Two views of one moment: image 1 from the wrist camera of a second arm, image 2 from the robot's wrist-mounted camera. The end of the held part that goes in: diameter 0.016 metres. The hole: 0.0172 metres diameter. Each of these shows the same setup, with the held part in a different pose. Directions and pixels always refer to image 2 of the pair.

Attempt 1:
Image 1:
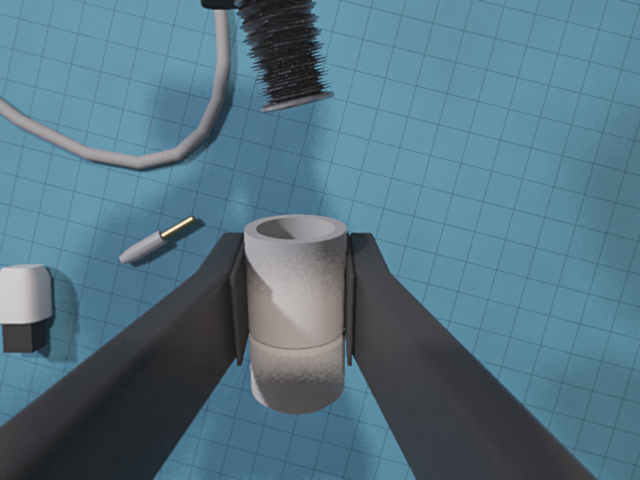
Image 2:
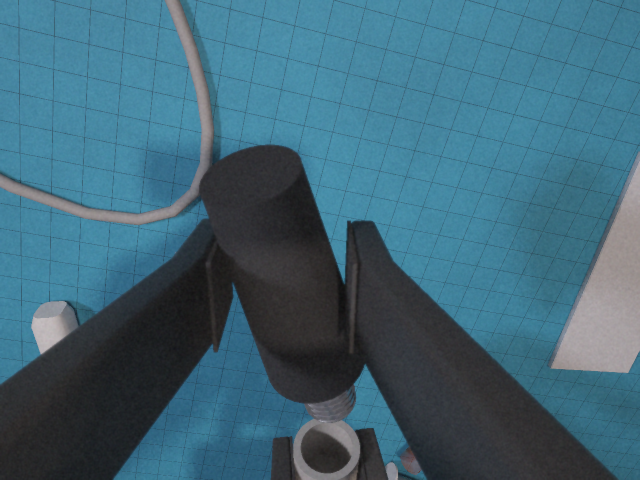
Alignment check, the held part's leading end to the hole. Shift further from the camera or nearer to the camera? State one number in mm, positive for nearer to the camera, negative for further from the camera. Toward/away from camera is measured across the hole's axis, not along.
1.7

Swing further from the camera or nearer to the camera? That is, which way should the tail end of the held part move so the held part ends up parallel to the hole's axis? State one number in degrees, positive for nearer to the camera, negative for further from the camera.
-1.7

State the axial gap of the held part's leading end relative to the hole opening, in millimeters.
25.6

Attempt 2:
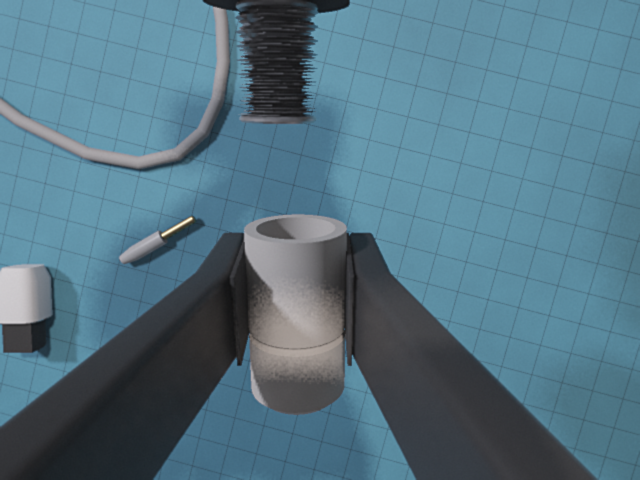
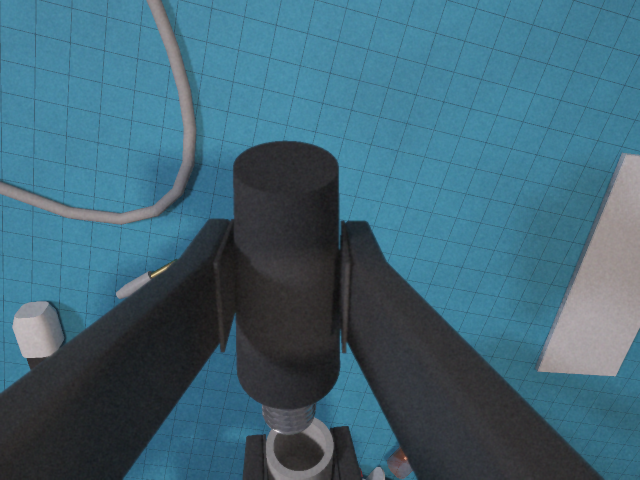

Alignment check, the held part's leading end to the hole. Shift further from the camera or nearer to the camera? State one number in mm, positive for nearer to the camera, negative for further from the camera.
-1.5

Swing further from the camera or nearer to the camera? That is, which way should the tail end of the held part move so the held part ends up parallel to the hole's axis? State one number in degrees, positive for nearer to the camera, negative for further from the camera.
1.9

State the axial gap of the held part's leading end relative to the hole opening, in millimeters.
22.5

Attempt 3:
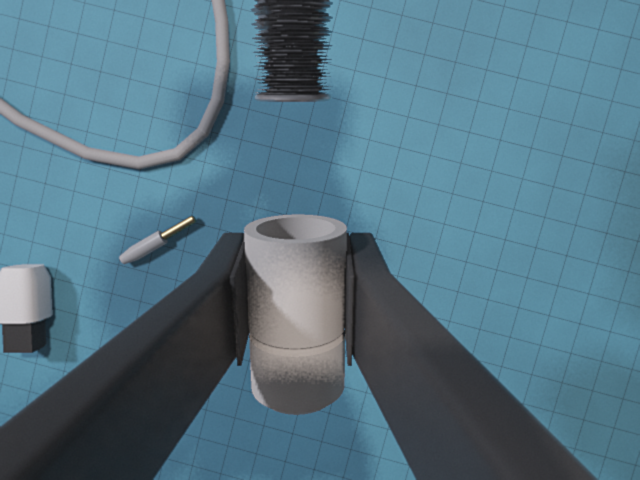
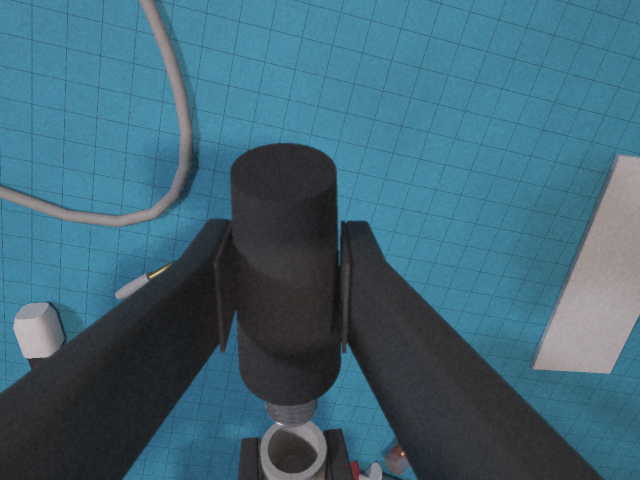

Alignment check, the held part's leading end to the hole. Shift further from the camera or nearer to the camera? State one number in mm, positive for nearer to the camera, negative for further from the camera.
0.0

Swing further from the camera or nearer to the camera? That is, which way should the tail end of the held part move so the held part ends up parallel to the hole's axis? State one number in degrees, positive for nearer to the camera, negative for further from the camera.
0.0

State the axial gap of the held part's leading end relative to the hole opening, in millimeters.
26.6

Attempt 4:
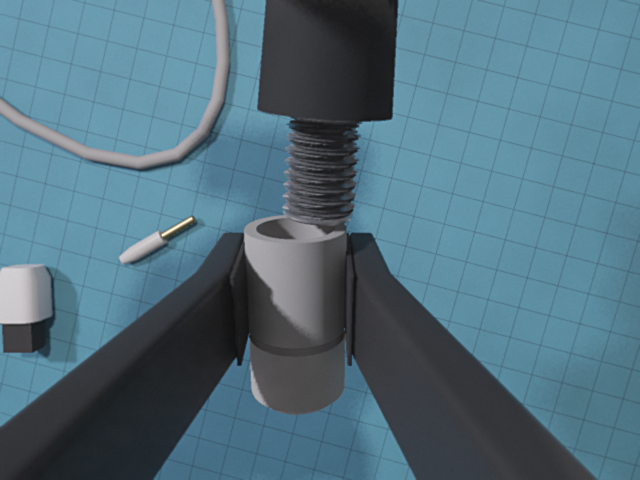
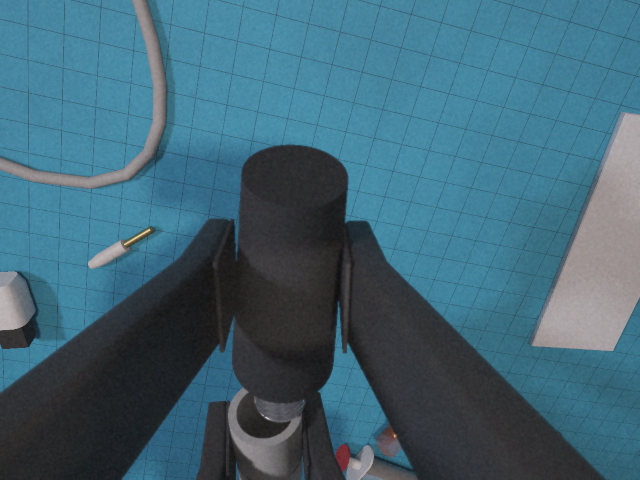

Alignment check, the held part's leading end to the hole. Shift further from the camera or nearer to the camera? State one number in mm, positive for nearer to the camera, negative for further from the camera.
2.1

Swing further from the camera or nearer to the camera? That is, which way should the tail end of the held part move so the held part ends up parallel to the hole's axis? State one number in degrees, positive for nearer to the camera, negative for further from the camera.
-1.9

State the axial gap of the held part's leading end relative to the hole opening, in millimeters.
2.1

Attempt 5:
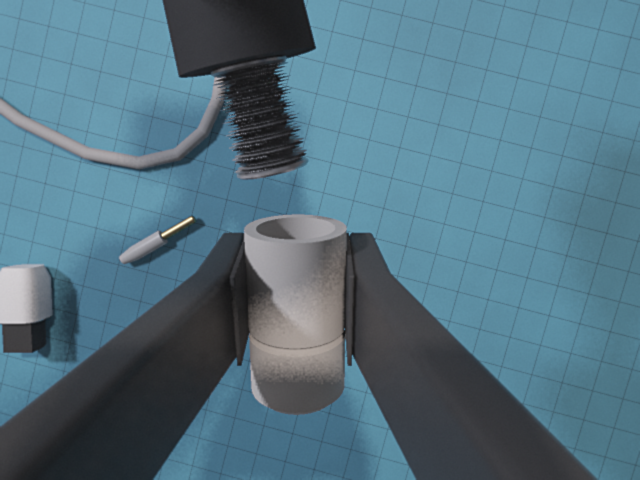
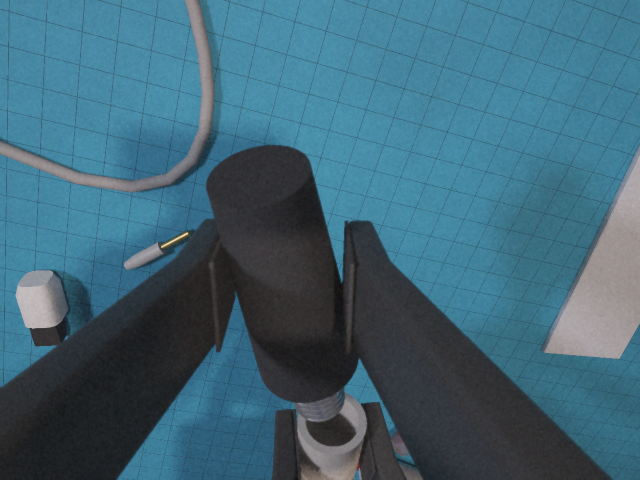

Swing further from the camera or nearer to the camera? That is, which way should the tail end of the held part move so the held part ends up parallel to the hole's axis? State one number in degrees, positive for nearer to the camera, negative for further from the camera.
-2.0

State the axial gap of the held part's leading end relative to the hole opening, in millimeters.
12.2
